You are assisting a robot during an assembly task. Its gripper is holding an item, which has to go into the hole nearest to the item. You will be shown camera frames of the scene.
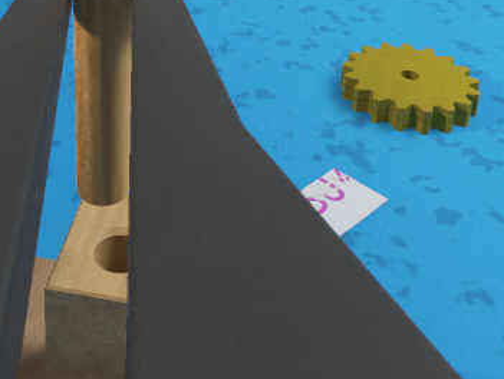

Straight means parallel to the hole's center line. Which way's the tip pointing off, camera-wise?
Away from the camera.

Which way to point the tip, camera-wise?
Toward the camera.

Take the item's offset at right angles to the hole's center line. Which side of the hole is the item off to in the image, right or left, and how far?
Left, 3.7 mm

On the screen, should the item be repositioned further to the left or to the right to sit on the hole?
It should be repositioned further to the right.

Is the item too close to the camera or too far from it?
Too close

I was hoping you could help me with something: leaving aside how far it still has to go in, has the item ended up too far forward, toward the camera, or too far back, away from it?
forward

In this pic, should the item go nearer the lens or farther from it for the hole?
Farther
